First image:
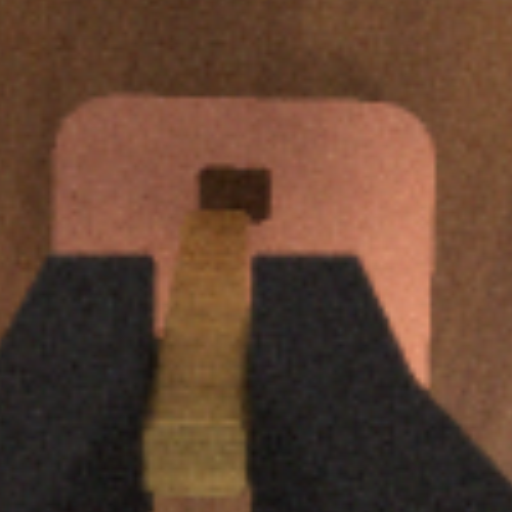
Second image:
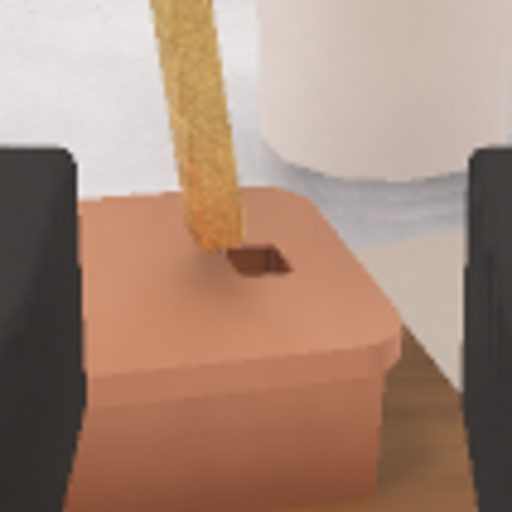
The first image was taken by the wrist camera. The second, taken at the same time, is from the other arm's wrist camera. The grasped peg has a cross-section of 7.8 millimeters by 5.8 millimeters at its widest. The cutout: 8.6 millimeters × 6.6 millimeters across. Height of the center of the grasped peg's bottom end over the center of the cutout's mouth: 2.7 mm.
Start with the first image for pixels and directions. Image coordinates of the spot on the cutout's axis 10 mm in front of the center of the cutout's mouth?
(233, 196)

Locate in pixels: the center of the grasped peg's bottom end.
(216, 233)

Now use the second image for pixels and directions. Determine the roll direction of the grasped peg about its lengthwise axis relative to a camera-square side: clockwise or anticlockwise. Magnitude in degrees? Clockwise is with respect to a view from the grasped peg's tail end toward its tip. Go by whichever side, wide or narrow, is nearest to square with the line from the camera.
Hard to tell from this view: somewhere between 3° clockwise and 32° anticlockwise. I'd look again from closer, or from another side.

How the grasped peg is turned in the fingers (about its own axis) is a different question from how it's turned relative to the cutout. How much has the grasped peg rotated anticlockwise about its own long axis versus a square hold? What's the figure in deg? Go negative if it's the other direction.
0

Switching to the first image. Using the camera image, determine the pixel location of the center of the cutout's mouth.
(234, 194)

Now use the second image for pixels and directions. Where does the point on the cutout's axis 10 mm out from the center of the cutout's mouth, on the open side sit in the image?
(261, 183)

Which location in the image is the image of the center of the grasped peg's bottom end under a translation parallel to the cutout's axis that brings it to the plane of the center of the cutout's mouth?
(216, 256)

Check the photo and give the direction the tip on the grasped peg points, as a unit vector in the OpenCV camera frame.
[0.11, 0.88, 0.45]

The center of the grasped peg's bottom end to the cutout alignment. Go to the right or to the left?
right

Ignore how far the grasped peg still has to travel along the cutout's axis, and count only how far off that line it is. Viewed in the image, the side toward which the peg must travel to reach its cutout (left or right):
Right

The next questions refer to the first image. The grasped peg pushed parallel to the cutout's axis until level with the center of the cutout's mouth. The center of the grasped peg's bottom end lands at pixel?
(217, 232)

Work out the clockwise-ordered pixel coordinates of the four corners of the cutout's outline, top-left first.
(199, 166), (270, 168), (269, 222), (198, 221)

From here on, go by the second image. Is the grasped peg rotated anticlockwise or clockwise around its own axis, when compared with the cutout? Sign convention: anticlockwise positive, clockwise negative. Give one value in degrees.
1

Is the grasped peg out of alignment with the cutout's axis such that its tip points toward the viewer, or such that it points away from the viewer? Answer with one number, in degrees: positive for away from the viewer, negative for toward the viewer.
3

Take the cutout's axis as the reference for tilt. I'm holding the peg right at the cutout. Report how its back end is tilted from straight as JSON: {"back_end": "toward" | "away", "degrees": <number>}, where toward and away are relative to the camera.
{"back_end": "toward", "degrees": 3}

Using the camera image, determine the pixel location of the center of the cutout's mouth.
(258, 259)

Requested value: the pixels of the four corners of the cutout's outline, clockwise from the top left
(222, 247), (274, 242), (295, 272), (242, 277)

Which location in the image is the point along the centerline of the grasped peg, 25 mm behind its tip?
(187, 45)

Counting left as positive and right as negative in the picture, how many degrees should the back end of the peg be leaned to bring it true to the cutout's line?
-9°

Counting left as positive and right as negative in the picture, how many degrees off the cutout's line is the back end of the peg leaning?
9°

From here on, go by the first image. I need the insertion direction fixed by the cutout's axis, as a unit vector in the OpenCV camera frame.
[0.02, -0.09, 1.00]

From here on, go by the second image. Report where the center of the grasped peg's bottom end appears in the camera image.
(217, 235)
